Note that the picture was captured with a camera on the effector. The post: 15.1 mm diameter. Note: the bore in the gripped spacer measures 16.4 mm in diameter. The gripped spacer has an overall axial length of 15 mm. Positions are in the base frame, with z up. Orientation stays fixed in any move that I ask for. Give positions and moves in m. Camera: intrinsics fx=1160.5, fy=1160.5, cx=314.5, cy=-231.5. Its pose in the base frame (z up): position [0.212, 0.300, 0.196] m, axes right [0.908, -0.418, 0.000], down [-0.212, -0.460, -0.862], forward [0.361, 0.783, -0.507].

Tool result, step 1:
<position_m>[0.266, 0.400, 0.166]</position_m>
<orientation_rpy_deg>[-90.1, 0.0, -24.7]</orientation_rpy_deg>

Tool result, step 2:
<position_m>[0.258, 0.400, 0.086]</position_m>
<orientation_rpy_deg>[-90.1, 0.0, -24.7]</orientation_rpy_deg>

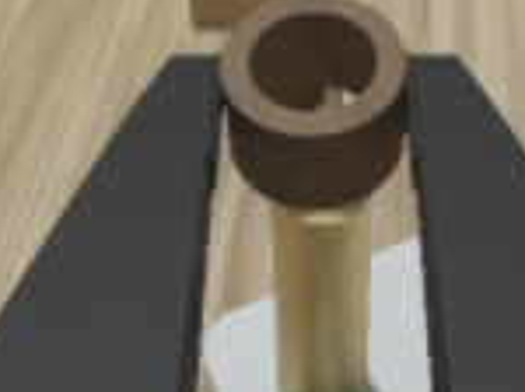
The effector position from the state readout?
[0.258, 0.400, 0.086]

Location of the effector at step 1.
[0.266, 0.400, 0.166]
